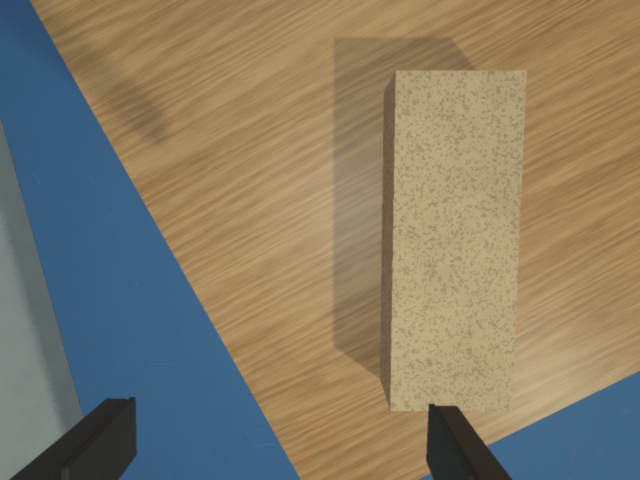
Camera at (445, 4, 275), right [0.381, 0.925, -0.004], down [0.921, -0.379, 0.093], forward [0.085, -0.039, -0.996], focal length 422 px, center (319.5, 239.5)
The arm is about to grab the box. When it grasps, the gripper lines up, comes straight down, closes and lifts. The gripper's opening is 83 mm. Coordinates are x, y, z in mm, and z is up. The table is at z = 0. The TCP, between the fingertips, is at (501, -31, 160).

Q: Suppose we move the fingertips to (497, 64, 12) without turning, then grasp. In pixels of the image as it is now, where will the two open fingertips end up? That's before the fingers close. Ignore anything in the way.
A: (374, 239) and (507, 242)

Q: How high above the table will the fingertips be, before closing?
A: 12 mm

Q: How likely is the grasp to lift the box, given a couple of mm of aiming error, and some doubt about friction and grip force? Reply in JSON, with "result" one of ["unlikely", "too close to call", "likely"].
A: {"result": "likely"}
